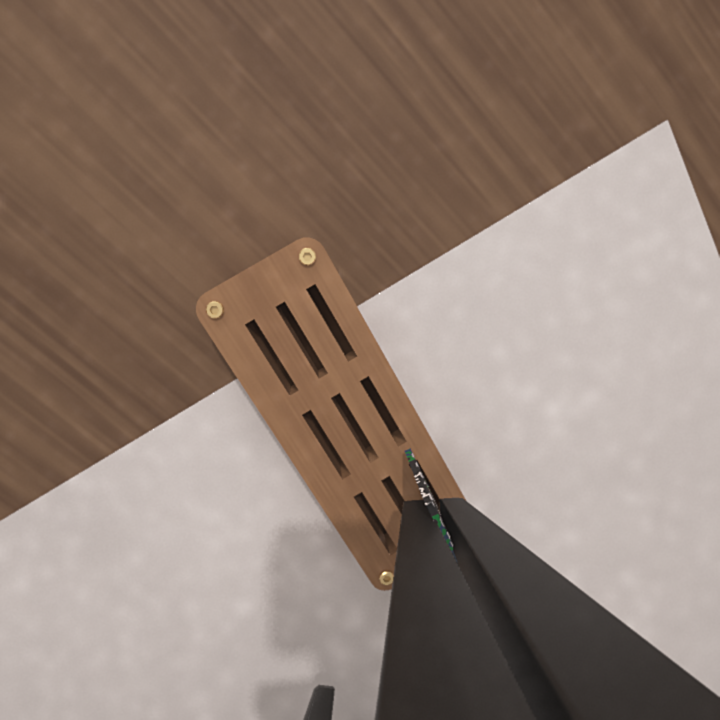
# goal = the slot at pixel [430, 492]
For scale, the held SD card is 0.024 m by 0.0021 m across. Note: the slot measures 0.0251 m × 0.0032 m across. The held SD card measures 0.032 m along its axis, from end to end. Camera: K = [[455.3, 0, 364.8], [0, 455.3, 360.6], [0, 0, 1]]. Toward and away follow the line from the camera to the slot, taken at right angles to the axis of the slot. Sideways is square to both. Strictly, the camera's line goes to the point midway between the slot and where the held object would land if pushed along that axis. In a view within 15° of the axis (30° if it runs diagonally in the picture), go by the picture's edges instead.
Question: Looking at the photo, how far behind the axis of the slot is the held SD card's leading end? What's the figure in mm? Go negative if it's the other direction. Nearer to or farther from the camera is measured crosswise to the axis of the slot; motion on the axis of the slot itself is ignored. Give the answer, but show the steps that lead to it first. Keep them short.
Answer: Leading end at (421, 480), slot at (430, 492)
Gap along the axis ≈ 2.9 mm
Pushed straight in, it lands at (419, 476)
Its miss has a component of 19.1 px toward the viewer
Scale that way ≈ 2.78 px/mm
Offset = 19.1 / 2.78 = 6.9 mm
=> -6.9
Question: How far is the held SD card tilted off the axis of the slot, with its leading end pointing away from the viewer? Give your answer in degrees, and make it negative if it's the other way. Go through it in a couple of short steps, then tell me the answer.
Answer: Leading end at (421, 480)
30 mm back along its center line: (445, 536)
If it were straight, that would be at (450, 531)
The difference has a component of 2.0 px away from the viewer
At about 3.47 px/mm, that's 2.0 / 3.47 = 0.6 mm
Its back end leans asin(0.6 / 30) = 1° that way, so its leading end points toward the viewer
=> -1
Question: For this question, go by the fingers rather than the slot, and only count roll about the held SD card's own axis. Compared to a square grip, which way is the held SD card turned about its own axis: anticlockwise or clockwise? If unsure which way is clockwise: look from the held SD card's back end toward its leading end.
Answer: Anticlockwise
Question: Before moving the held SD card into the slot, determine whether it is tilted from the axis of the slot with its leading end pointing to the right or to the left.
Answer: Right
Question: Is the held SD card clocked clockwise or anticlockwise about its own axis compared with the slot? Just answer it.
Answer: Clockwise
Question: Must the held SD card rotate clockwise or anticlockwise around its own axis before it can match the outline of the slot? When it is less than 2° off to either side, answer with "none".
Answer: Anticlockwise
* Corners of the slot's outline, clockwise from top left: (408, 464), (417, 459), (451, 519), (443, 524)
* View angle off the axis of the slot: 30°
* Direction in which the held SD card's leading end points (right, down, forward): [-0.08, -0.22, 0.97]
